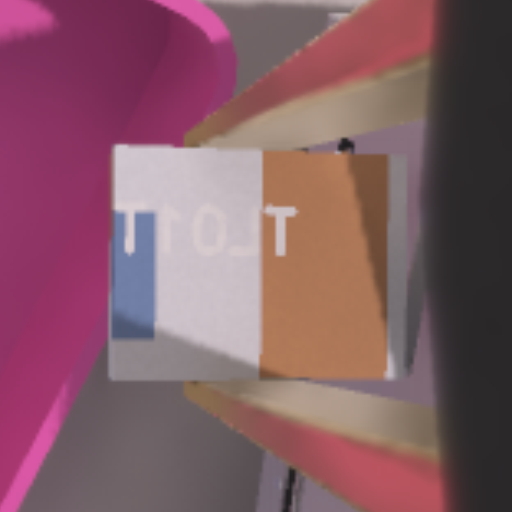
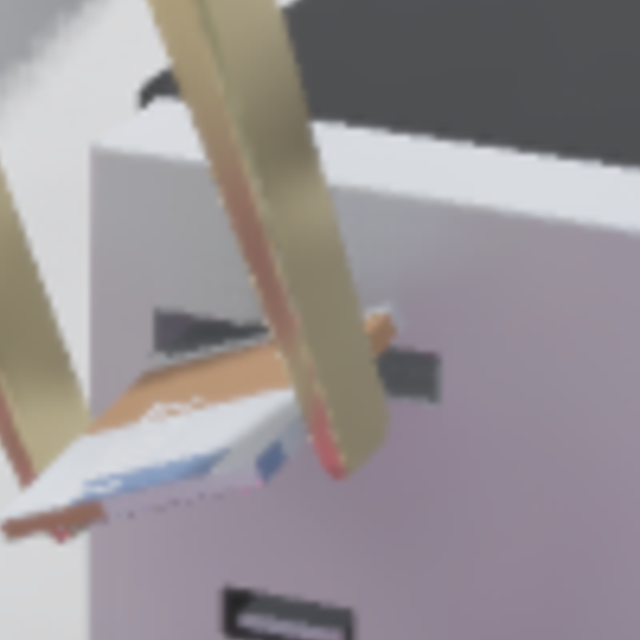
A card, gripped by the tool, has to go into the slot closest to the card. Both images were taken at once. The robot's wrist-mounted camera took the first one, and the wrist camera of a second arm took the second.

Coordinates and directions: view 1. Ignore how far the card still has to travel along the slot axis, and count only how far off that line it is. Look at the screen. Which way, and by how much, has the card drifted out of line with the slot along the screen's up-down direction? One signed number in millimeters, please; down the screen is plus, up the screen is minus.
+1 mm
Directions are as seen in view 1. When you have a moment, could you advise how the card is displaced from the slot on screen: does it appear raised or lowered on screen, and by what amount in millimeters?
Lowered, 1 mm
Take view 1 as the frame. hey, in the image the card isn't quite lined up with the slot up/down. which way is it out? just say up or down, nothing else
down
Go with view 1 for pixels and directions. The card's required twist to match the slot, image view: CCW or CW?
CW
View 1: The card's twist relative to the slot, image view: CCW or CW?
CCW
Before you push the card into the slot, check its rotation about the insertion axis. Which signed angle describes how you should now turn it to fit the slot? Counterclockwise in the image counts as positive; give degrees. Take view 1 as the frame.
-23°
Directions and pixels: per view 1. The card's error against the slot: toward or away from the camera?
Toward
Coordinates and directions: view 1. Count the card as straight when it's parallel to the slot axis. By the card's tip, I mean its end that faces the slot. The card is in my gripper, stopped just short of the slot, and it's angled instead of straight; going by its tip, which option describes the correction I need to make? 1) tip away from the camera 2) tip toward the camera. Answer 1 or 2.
1
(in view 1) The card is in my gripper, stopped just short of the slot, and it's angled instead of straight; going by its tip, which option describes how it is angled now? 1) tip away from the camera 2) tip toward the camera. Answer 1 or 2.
2
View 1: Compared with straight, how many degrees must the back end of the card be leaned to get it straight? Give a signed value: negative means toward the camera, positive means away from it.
-4°
